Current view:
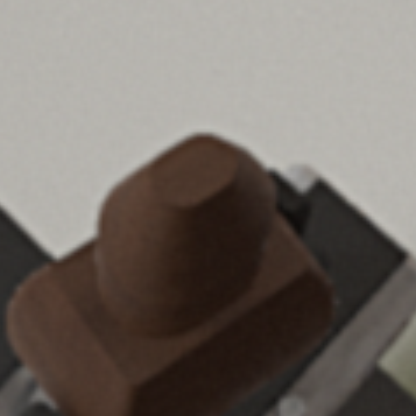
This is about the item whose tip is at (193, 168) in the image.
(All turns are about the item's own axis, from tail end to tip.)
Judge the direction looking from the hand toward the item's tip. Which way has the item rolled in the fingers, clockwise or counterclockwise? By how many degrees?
counterclockwise, 11.5 degrees
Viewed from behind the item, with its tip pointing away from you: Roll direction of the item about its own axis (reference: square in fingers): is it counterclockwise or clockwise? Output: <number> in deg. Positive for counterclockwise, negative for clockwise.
11.5
